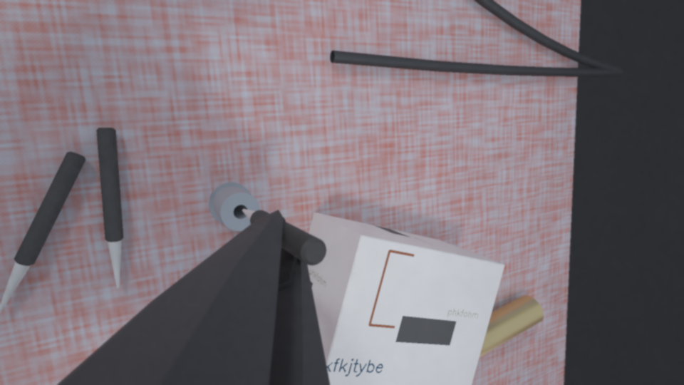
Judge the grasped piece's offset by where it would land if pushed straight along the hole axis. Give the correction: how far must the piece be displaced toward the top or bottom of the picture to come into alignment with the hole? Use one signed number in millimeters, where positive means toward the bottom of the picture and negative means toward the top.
+4 mm
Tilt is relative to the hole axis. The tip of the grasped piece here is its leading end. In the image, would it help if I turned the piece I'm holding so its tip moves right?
Yes
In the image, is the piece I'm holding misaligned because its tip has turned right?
No
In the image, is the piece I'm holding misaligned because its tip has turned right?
No
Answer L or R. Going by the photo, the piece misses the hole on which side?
L
